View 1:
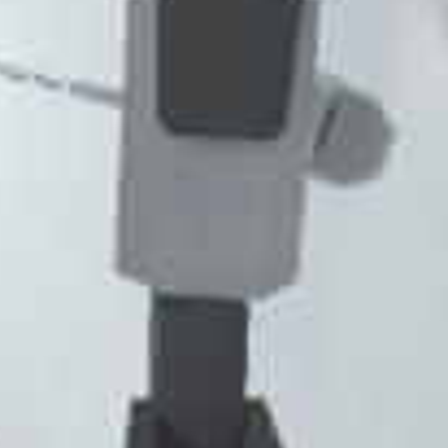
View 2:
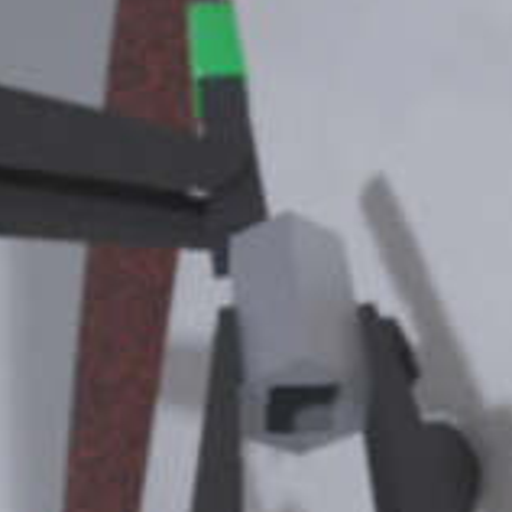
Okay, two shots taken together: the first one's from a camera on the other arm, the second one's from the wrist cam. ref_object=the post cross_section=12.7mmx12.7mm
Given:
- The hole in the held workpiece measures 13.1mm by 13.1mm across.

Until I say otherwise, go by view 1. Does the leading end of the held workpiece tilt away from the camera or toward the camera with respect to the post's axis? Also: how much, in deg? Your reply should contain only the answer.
1.6° away
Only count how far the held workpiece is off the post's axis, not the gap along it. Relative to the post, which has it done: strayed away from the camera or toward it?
away
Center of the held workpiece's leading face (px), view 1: x=206, y=277
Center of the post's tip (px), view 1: x=198, y=297
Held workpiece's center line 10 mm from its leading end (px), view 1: x=211, y=208
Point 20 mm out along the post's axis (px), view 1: x=200, y=150
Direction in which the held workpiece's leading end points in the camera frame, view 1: [-0.04, 0.95, 0.32]
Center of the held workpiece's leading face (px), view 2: x=285, y=260
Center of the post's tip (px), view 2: x=241, y=252
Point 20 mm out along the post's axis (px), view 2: x=249, y=315
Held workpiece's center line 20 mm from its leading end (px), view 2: x=293, y=326
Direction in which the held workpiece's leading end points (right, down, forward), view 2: [-0.01, -0.67, 0.74]
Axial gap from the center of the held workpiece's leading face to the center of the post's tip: 1 mm
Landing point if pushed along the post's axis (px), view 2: x=284, y=258
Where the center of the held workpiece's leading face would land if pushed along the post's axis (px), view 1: x=206, y=283
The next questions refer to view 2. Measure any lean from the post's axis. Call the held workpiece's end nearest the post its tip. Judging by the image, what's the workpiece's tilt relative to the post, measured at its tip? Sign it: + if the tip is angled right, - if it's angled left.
2.2°
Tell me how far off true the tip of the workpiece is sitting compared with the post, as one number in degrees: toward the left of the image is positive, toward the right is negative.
-2.2°
